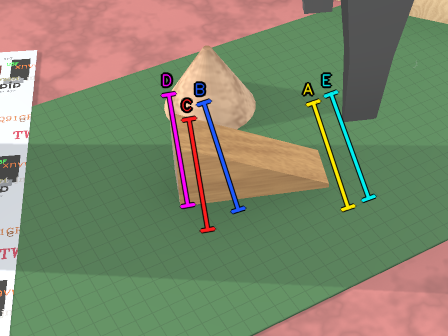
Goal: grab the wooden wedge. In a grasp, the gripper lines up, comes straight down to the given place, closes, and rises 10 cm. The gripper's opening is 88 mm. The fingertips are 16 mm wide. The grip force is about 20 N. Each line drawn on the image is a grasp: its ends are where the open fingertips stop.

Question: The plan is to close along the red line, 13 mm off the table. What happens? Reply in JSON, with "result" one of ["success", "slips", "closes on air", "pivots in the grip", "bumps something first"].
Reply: {"result": "success"}
